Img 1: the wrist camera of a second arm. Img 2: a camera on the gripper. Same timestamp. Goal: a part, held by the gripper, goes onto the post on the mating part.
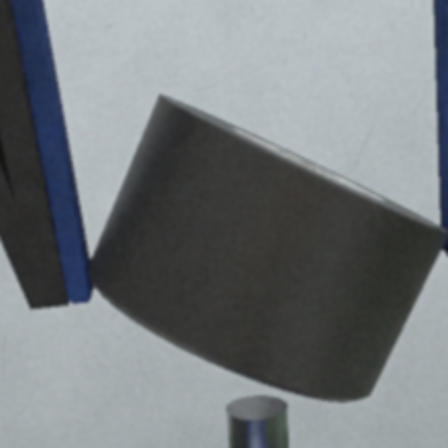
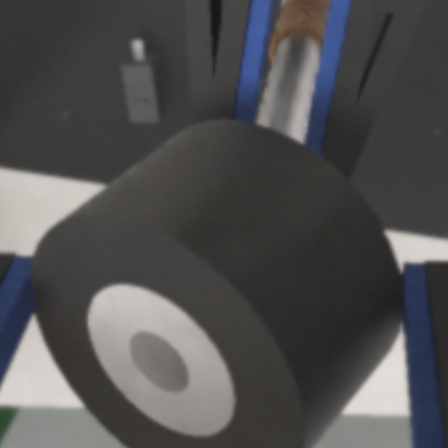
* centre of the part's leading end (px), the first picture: [232, 333]
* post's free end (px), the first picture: [256, 407]
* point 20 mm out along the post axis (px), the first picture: [247, 239]
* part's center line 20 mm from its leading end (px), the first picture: [304, 172]
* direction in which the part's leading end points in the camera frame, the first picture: [-0.43, 0.88, 0.19]
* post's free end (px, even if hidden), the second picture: [263, 201]
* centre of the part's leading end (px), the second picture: [273, 251]
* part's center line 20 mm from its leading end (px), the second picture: [165, 356]
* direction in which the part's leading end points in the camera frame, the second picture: [0.51, -0.46, 0.73]
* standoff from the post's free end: 0.9 cm
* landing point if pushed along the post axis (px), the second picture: [282, 211]
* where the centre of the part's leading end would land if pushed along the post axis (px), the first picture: [236, 404]
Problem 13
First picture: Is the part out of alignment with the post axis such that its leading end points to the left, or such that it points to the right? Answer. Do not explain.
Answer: left
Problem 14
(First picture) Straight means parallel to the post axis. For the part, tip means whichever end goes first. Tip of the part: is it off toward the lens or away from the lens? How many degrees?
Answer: Toward the lens, 5°
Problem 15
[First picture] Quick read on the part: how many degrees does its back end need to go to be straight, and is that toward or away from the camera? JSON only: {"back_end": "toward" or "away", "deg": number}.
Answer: {"back_end": "toward", "deg": 5}
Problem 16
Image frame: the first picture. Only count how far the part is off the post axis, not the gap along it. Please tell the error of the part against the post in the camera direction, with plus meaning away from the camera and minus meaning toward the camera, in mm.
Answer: +1 mm
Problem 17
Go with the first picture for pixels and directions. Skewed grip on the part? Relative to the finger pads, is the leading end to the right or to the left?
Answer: left
